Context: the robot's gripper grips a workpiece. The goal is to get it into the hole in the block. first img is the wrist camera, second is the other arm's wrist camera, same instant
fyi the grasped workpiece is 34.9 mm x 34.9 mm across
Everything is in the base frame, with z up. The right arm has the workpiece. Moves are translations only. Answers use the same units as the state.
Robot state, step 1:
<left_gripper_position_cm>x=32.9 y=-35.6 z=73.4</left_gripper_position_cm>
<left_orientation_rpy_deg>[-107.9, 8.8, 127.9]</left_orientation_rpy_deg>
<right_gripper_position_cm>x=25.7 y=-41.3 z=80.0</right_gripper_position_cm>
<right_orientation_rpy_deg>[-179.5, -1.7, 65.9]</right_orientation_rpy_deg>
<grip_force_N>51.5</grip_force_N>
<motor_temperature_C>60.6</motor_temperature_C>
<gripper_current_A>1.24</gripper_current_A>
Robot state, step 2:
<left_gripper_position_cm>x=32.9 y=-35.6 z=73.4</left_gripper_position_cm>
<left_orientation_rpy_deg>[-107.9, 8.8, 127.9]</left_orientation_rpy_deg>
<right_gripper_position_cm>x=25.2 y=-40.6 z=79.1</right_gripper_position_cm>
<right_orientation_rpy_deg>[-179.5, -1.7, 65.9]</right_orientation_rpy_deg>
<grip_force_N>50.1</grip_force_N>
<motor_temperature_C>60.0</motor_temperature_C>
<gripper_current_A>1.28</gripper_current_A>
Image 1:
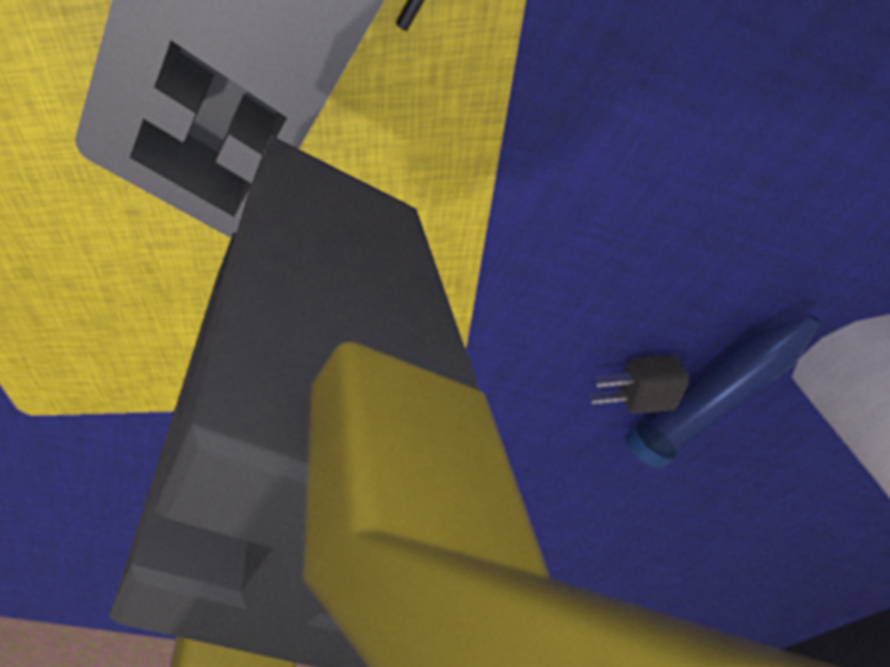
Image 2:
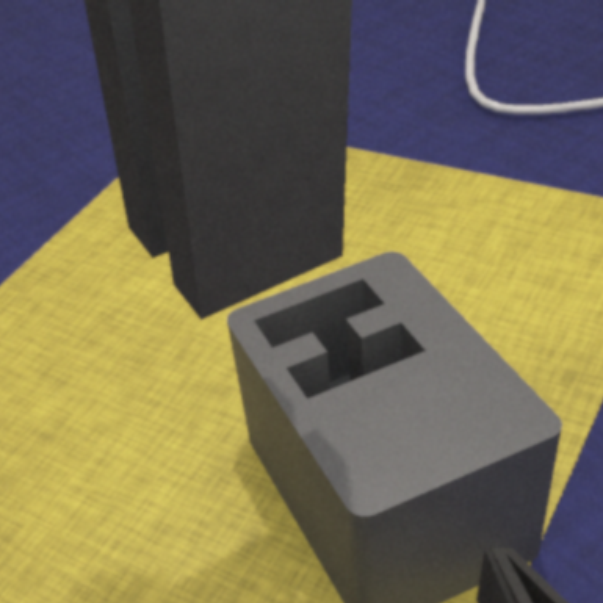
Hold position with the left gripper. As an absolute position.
x=32.9 y=-35.6 z=73.4
